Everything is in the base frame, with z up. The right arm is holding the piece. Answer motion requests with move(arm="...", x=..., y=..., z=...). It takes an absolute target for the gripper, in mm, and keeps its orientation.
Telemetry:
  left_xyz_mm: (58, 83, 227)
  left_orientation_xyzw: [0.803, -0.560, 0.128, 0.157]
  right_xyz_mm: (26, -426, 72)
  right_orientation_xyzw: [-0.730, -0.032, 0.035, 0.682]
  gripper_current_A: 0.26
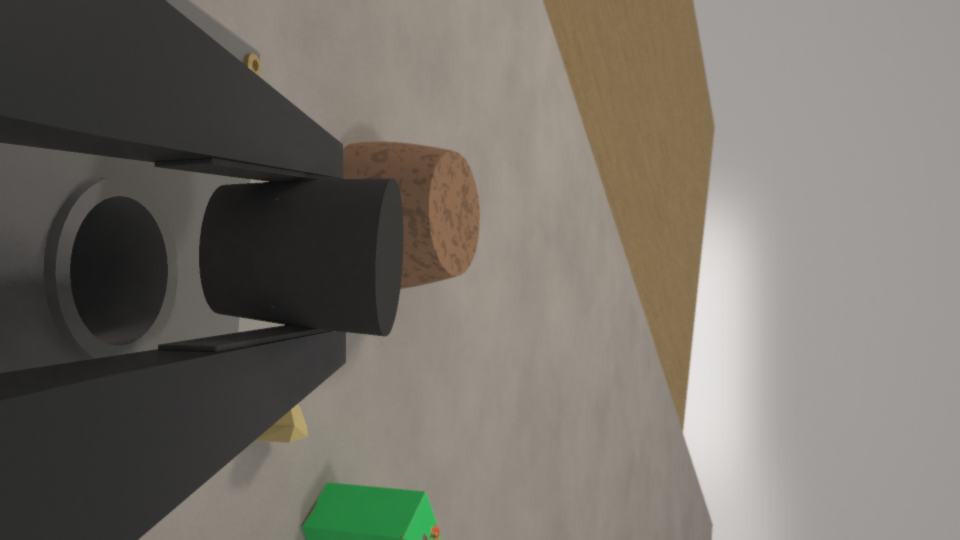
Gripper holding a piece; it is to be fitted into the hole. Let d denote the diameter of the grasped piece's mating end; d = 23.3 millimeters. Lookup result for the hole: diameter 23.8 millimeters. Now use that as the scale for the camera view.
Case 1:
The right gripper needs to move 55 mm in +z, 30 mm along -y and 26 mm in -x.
move(arm="right", x=0, y=-456, z=127)
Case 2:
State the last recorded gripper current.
0.26 A
